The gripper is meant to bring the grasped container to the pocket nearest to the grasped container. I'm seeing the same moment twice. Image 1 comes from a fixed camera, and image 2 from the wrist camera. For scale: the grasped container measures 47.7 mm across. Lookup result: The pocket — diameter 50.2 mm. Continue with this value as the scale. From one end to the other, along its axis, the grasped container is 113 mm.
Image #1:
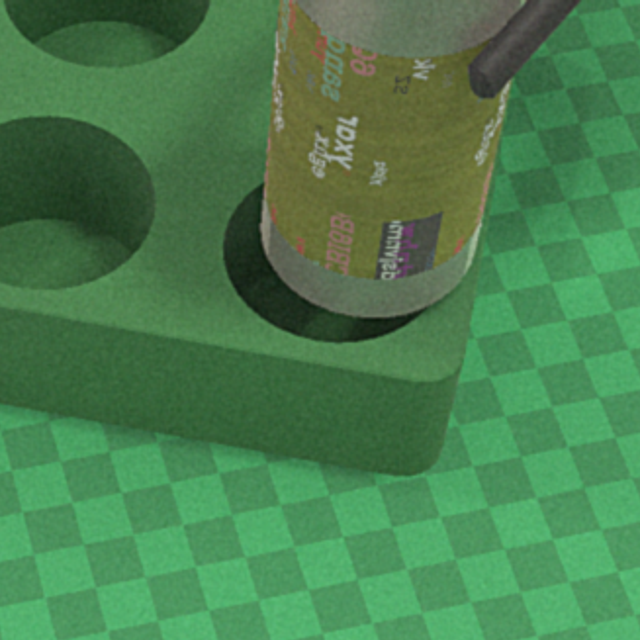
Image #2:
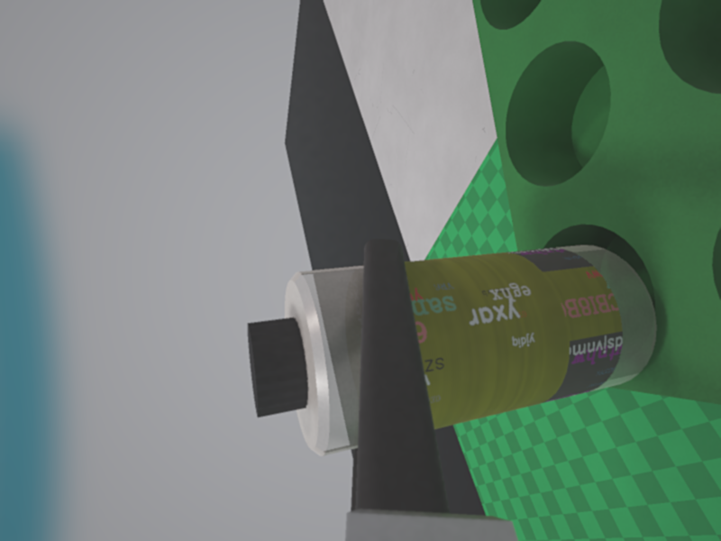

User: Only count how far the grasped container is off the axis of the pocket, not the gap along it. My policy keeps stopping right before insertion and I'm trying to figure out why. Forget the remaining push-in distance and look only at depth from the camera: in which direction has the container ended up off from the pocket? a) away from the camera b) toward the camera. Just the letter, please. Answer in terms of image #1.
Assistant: a
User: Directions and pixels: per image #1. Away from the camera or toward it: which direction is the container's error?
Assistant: Away from the camera.
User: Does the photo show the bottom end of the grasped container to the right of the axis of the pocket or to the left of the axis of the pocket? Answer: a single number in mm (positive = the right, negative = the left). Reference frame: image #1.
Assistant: 6.8
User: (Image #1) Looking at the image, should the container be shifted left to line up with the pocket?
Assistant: Yes
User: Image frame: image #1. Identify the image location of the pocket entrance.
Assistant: (334, 251)
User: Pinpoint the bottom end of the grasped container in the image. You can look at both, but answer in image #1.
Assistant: (367, 236)
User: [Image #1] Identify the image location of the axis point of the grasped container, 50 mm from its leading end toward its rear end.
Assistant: (391, 78)
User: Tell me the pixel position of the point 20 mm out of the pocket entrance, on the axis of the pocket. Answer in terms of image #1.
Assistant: (343, 192)
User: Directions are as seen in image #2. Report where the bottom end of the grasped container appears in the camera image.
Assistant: (591, 313)
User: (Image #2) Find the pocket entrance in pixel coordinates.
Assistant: (584, 294)
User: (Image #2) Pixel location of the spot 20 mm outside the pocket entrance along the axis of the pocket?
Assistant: (539, 301)
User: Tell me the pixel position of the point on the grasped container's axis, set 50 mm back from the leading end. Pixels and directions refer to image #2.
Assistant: (465, 334)
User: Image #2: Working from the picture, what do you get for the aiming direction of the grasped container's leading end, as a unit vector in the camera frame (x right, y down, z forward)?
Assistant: [0.94, -0.09, 0.32]
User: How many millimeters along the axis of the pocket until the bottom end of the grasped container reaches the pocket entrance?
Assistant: 2.7 mm
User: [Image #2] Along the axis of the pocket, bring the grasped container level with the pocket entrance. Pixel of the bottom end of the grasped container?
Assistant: (596, 312)
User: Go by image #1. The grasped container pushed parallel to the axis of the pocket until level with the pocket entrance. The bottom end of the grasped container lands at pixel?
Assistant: (366, 244)
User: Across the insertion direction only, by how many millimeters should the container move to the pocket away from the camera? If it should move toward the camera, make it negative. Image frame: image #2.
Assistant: +3.1 mm
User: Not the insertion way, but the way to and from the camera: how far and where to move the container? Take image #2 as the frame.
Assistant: 3.1 mm farther from the camera
